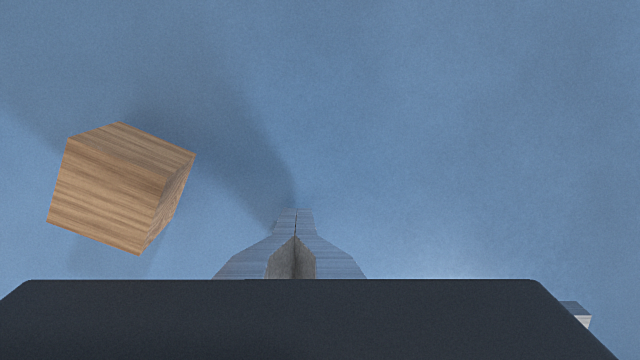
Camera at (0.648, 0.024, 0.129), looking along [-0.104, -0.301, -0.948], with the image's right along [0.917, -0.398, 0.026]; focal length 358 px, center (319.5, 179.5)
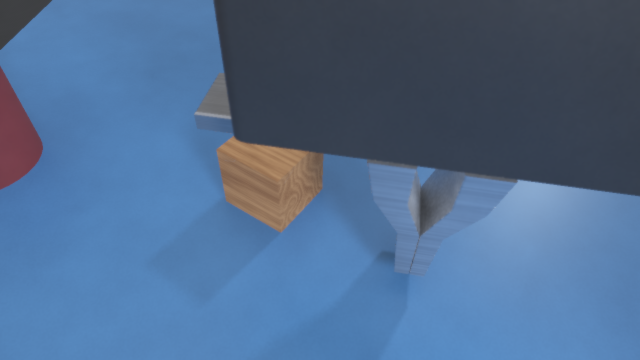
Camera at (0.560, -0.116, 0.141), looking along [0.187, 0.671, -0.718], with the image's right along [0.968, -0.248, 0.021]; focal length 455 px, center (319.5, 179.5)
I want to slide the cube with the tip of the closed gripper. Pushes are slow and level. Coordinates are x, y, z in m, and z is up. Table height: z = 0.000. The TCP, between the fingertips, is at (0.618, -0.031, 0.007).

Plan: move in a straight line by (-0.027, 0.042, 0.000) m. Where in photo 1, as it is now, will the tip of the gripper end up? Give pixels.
(177, 166)

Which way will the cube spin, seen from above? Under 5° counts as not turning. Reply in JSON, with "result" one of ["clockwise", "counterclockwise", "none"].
{"result": "counterclockwise"}

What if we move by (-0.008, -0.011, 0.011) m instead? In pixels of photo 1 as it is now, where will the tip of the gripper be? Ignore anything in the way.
(289, 283)
